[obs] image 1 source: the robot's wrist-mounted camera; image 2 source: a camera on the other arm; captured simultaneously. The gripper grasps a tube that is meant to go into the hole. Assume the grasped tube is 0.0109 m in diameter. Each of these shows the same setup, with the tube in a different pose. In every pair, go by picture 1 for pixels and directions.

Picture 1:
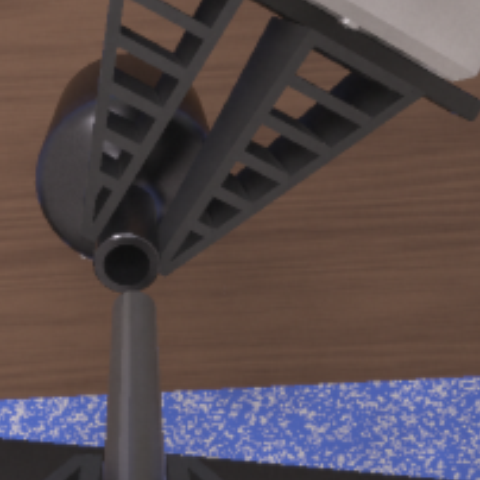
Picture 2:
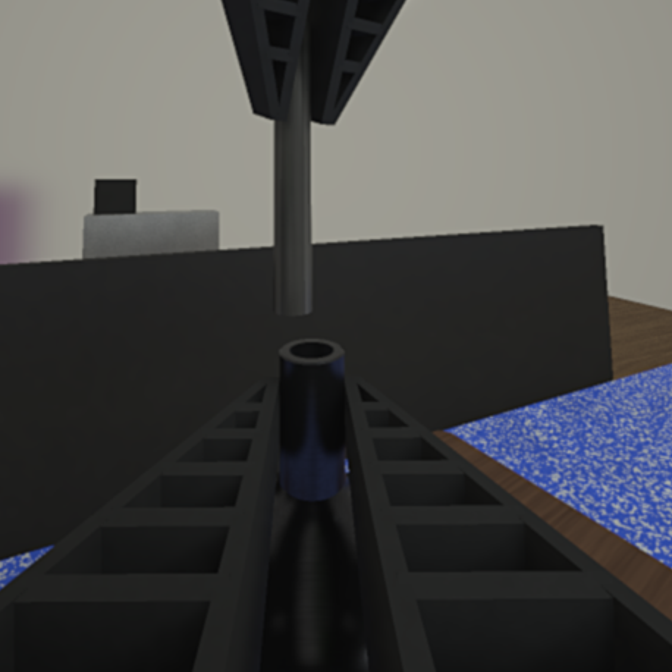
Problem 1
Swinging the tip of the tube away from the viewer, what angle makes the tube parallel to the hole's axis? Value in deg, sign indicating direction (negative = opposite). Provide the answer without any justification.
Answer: 0
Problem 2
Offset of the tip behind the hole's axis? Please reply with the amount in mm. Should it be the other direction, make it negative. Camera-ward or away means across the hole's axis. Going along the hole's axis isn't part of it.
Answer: 7.3
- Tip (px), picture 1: [134, 310]

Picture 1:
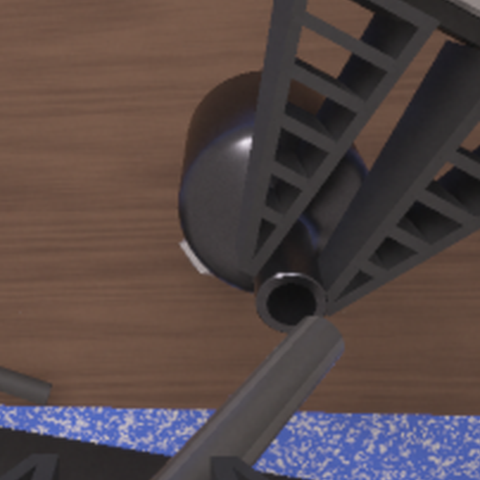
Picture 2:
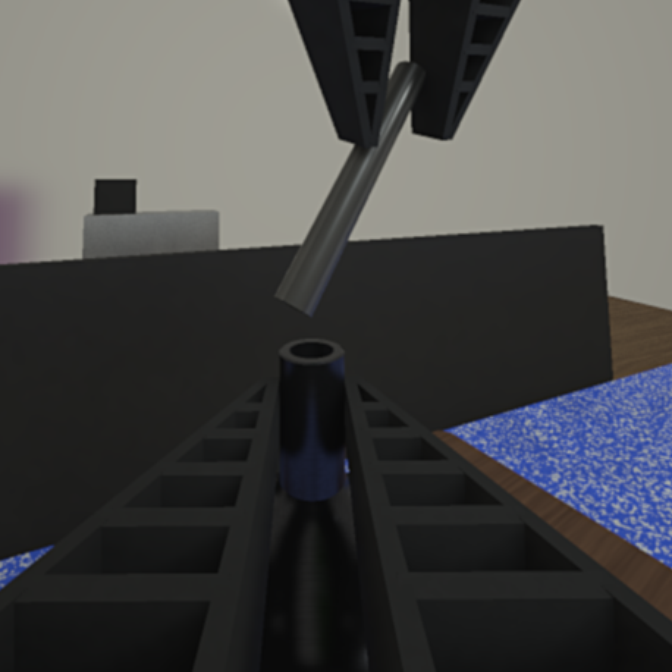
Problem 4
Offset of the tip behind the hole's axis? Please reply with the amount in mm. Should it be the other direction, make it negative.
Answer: 1.6
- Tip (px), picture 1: [320, 337]
